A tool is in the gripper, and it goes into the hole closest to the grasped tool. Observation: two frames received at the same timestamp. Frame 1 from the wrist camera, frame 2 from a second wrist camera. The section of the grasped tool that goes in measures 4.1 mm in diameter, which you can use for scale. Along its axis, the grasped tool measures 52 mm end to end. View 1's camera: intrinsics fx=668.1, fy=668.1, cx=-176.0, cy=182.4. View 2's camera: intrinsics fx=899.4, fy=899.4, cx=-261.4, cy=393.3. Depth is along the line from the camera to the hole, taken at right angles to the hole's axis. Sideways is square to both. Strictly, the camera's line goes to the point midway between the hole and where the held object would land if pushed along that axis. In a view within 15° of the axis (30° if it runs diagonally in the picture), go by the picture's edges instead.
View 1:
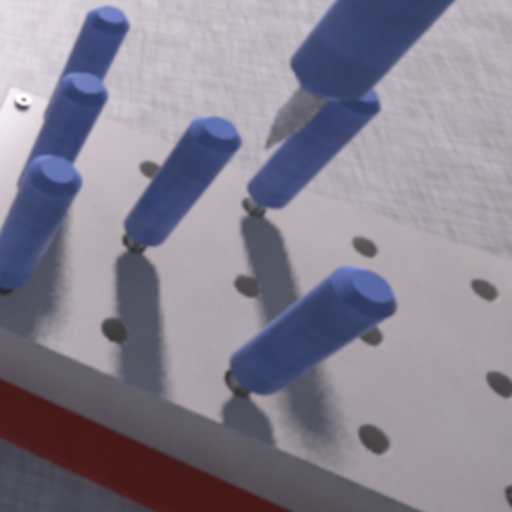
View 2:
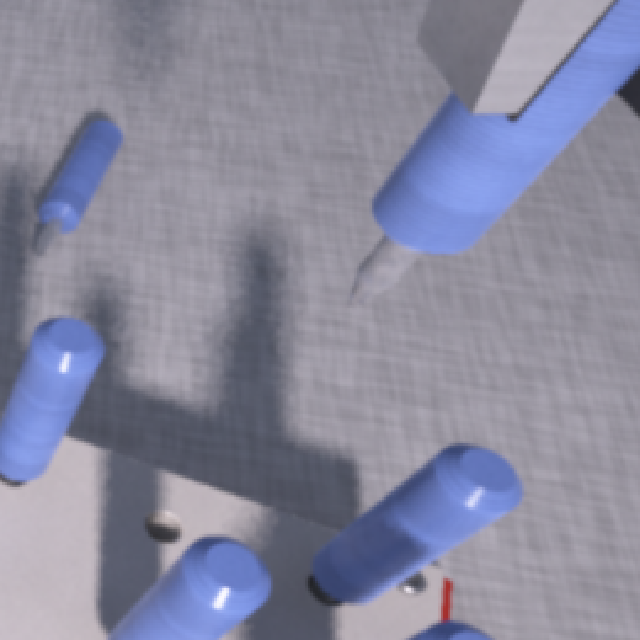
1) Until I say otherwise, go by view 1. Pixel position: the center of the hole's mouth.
(115, 330)

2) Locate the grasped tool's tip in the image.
(266, 147)

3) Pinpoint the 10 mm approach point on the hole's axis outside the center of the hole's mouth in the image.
(132, 310)

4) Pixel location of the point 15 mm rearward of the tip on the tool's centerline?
(326, 76)

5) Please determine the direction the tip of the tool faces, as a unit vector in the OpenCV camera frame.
[-0.05, 0.63, 0.78]

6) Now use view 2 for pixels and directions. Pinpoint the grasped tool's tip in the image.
(349, 307)

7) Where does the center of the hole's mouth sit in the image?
(163, 526)

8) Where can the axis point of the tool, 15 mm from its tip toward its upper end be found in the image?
(421, 220)

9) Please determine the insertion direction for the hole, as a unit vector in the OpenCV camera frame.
[0.05, 0.54, 0.84]

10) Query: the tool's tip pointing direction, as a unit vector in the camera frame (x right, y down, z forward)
[0.05, 0.54, 0.84]

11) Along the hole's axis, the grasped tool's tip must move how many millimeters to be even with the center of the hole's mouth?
63.5 mm

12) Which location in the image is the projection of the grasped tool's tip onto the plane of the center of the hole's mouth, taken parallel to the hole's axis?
(168, 527)

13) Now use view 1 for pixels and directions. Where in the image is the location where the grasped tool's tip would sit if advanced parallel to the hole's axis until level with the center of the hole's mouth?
(111, 330)
